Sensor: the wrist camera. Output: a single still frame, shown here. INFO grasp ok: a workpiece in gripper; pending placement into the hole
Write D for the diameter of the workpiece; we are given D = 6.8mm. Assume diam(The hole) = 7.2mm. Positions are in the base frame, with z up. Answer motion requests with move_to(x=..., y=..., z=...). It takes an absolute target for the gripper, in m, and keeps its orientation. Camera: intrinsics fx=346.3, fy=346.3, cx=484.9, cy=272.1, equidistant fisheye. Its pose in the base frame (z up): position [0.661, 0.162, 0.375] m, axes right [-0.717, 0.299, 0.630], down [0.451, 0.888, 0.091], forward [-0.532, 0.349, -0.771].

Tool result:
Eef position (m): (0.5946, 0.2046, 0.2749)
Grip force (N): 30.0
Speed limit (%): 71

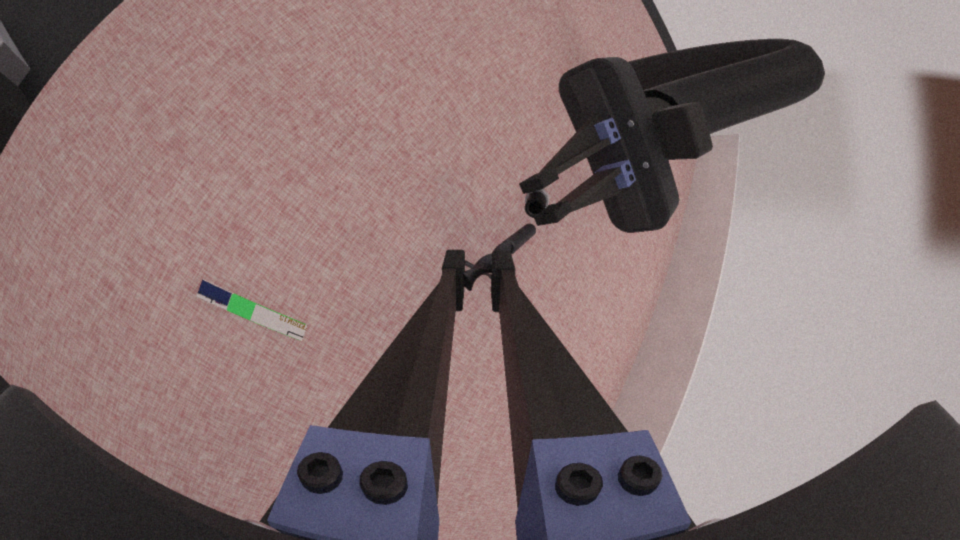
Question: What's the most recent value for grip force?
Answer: 30.0 N
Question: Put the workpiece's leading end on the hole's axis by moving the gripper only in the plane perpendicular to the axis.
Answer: move_to(x=0.5925, y=0.1978, z=0.2777)
